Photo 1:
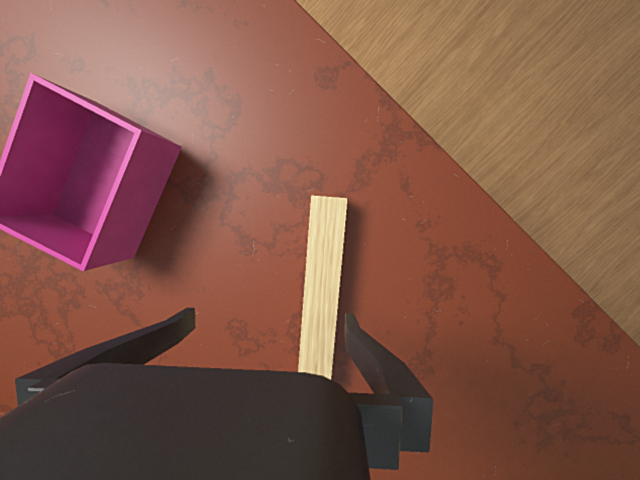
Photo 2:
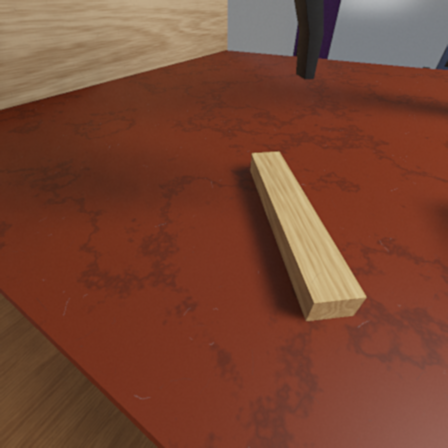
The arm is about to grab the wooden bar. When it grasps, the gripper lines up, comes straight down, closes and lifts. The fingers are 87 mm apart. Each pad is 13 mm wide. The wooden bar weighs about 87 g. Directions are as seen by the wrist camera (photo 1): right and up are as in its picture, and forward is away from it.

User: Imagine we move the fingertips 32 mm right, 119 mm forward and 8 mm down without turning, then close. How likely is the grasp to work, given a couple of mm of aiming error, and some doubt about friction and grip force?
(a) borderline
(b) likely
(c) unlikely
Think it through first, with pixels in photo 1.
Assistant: Open fingertips: (279, 293) and (365, 296)
Their height above the table: 8 mm
Way in: clear.
The fingers overlap it by 15 mm from their tips.
Width at the pads: 32 mm
Once gripped, the pads press on it head-on.
Weight: about 87 g
Center of mass: (321, 295), 1 mm horizontally from the middle of where it's gripped
The pads can hold that.
Answer: b

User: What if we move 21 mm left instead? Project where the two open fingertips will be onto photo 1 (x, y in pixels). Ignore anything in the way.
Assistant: (159, 318) and (308, 323)

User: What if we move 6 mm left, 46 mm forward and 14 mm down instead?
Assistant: (214, 320) and (330, 324)

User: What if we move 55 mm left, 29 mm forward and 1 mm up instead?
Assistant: (134, 304) and (259, 309)

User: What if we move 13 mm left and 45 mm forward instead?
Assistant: (204, 301) and (321, 305)
